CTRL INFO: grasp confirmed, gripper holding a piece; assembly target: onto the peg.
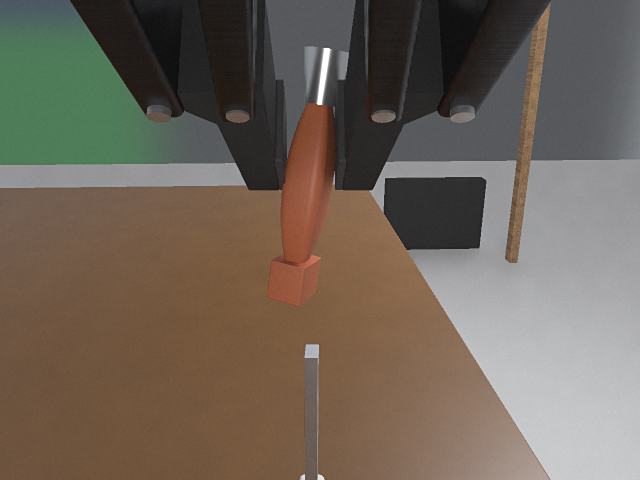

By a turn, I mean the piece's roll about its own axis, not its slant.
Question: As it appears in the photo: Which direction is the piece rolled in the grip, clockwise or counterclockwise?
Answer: clockwise

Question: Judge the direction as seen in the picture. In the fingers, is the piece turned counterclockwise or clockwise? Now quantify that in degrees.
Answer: 19° clockwise

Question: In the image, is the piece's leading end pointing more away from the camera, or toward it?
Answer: away

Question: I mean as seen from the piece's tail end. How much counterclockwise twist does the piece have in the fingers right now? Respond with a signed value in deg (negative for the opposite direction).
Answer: -19
